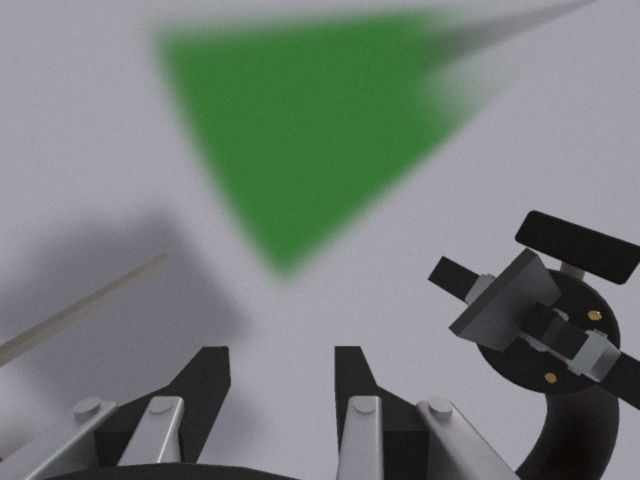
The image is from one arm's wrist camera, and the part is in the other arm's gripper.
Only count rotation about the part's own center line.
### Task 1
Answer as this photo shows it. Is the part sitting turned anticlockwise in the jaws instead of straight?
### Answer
no
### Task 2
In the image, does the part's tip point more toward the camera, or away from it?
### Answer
toward
